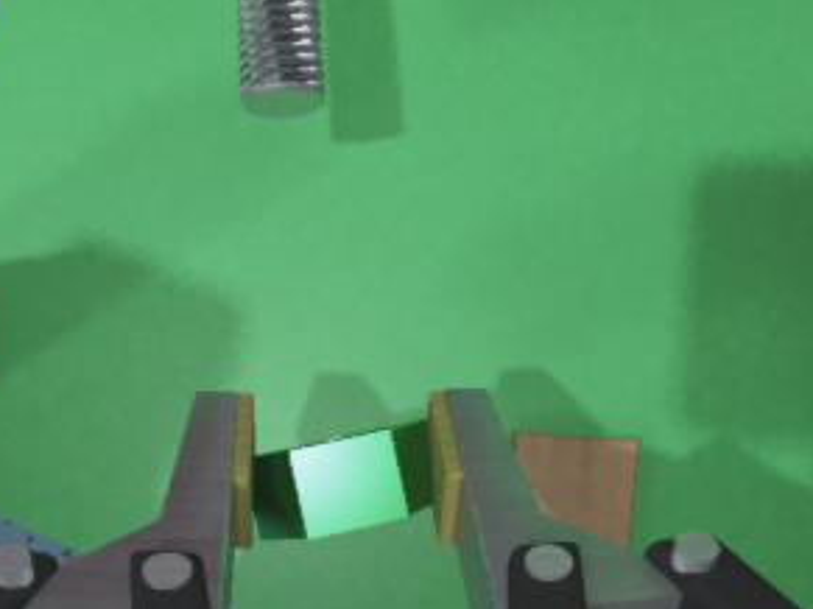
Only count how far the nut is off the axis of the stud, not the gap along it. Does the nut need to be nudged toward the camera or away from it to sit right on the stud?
Away from it
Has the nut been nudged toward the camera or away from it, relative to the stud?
Toward it
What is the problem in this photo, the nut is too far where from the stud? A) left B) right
B
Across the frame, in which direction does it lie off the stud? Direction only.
right
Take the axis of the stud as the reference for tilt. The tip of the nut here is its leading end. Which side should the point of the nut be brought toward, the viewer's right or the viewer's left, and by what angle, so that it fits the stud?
The viewer's right, 10°
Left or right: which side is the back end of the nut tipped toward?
Right
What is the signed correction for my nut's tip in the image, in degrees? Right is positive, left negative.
10°
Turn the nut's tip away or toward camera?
away
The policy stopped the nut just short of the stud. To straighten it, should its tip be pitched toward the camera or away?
Its tip should be pitched away from the camera.
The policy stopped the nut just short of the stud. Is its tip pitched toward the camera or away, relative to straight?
Its tip is pitched toward the camera.
